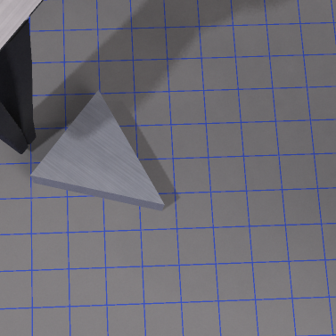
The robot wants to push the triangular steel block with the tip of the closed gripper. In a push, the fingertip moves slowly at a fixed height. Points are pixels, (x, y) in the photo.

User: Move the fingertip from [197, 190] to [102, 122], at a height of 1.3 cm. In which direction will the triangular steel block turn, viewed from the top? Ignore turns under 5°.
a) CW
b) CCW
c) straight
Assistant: b
